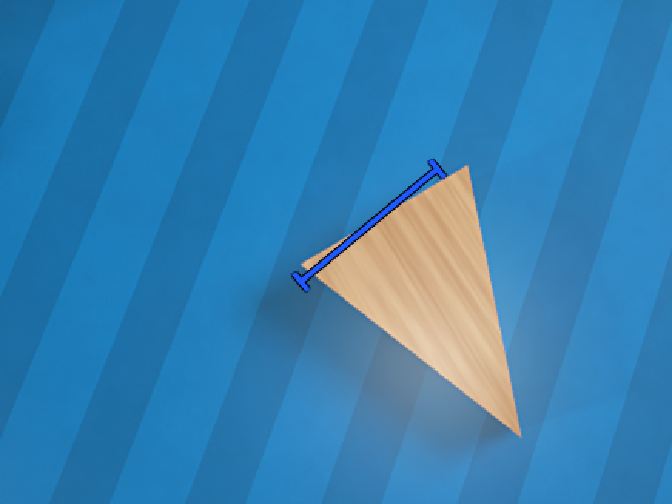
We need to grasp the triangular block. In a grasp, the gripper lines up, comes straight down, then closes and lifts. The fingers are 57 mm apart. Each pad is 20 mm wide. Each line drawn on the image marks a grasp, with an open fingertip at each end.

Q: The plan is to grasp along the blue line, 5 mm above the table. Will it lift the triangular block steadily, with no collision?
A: No.
